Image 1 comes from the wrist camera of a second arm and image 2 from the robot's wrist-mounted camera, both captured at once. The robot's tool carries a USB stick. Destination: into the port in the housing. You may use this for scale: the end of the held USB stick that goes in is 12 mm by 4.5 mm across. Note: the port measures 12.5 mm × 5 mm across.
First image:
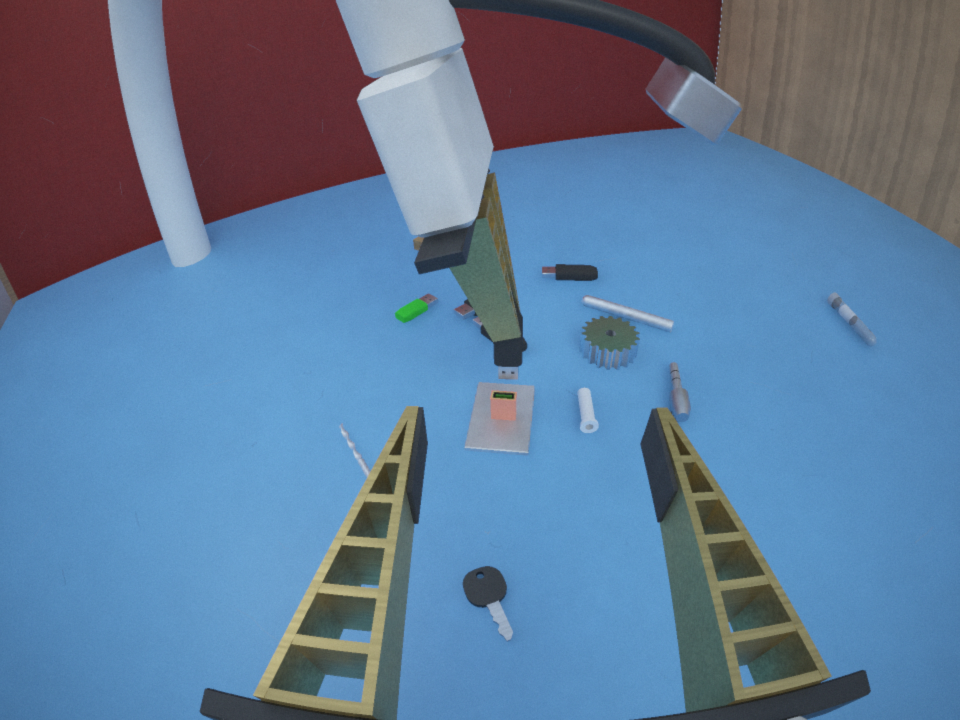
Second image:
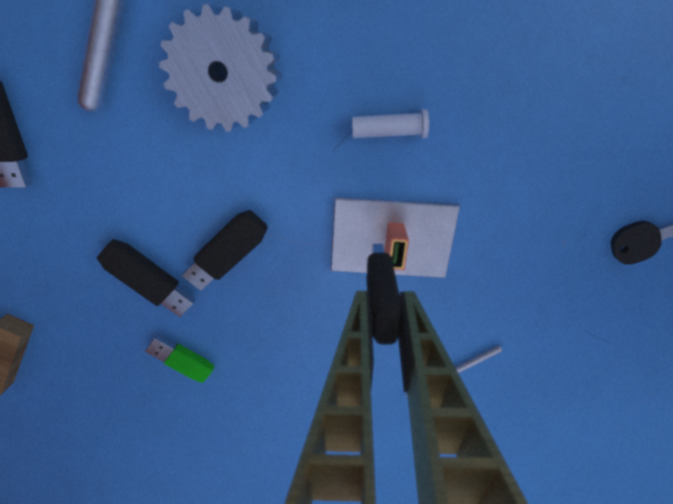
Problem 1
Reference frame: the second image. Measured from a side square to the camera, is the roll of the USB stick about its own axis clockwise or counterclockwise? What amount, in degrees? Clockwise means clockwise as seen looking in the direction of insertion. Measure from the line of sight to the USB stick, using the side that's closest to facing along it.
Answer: 9° clockwise
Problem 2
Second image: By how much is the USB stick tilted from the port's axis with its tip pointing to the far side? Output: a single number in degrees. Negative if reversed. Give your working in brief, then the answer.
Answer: If it were straight, the USB stick would be seen about 28° from end-on
It's seen about 28° from end-on
Its back end leans 28 - 28 = 0°
So: 0
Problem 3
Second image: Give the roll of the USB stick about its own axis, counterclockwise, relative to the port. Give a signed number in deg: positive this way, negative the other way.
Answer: 3
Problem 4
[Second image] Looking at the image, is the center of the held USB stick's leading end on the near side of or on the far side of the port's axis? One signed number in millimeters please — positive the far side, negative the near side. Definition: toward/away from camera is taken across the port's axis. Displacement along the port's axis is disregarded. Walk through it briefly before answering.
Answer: The second image: tip at (377, 256), port at (398, 254)
The first image: tip at (508, 377), port at (503, 395)
Let g be the gap along the axis, d the offset away from the second image's camera, and s the offset to the right in the second image
s ≈ -8.7 mm
In the second image it looks -1.3 mm out along the axis: 0.47 g + 0.88 d + 0.05 s = -1.3
In the first image it looks 11.0 mm out along the axis: 0.71 g - 0.1 d - 0.69 s = 11.0
Solving: g = 6.4 mm, d = -4.4 mm
So: -4.4
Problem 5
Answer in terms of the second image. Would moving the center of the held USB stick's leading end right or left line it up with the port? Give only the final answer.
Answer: right
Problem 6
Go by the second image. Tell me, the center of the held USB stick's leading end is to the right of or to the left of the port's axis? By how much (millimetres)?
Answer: 8.7 mm left
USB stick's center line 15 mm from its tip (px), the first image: (508, 357)
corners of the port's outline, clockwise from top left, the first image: (493, 391), (514, 393), (513, 399), (492, 397)
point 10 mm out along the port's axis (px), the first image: (503, 383)
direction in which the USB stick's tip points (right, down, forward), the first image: [0.04, 0.76, 0.65]
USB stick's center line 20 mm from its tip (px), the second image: (380, 281)
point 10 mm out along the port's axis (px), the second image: (400, 266)
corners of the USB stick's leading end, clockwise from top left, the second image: (372, 243), (383, 243), (381, 268), (371, 268)
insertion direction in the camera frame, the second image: [0.03, -0.46, 0.89]
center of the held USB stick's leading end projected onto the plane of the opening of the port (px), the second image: (376, 249)
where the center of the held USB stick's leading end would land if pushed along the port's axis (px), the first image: (508, 384)
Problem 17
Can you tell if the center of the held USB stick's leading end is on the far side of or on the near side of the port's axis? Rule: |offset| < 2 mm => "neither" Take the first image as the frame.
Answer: far side
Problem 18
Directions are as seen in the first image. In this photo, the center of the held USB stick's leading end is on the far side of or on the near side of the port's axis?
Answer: far side
